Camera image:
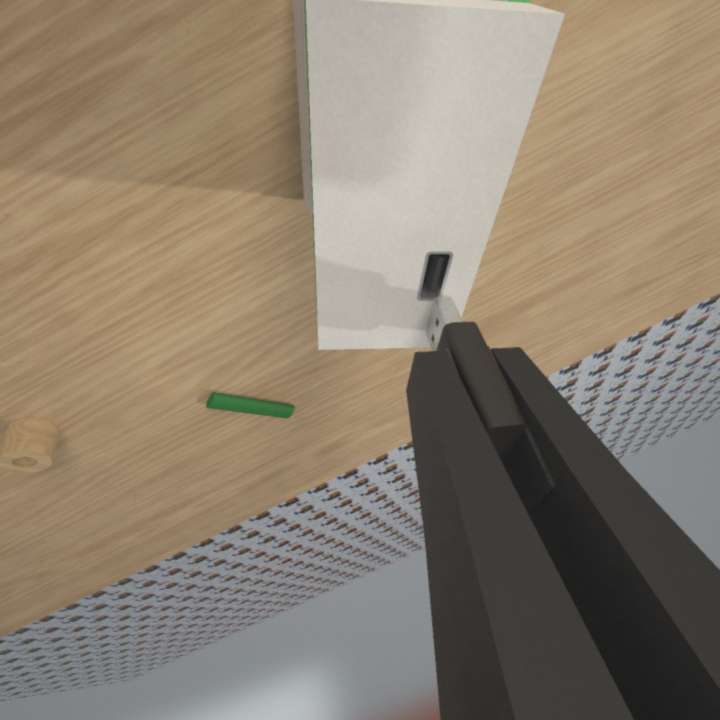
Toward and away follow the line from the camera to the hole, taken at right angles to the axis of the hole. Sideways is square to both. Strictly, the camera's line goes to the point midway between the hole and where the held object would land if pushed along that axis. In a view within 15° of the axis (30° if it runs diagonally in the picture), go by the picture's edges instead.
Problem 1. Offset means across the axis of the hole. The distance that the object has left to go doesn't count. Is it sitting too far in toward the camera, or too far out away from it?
Too far out away from it
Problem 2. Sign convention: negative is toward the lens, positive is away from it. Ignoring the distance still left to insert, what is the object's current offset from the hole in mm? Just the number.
12
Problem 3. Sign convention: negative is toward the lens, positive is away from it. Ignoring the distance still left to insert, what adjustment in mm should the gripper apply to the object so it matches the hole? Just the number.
-12
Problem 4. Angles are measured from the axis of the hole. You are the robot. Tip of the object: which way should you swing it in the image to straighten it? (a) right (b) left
a
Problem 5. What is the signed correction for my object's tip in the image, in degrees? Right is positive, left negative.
3°
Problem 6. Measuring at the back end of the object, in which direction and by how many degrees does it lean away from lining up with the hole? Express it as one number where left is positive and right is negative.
-3°
